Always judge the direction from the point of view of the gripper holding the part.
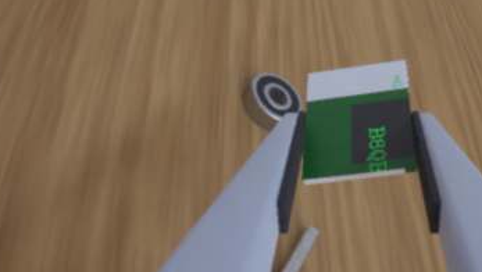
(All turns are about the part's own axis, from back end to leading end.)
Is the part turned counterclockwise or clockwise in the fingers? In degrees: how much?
counterclockwise, 10°
